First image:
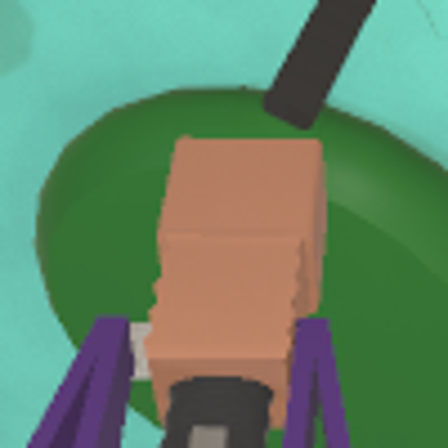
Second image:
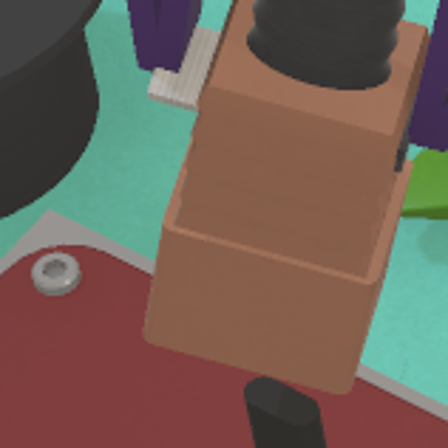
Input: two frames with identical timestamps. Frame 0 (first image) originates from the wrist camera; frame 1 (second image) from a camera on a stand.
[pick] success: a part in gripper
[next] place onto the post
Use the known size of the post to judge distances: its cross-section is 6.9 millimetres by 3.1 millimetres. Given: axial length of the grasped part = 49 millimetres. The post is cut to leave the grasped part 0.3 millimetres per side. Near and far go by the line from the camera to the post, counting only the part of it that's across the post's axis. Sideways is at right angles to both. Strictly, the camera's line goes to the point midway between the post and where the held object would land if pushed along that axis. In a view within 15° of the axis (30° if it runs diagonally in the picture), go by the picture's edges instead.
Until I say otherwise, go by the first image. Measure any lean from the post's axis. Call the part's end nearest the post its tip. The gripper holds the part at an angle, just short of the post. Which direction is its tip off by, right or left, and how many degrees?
Left, 13 degrees
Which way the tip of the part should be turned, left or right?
It should be turned to the right.
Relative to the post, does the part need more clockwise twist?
Yes.
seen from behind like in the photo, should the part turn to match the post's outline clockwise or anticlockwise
clockwise
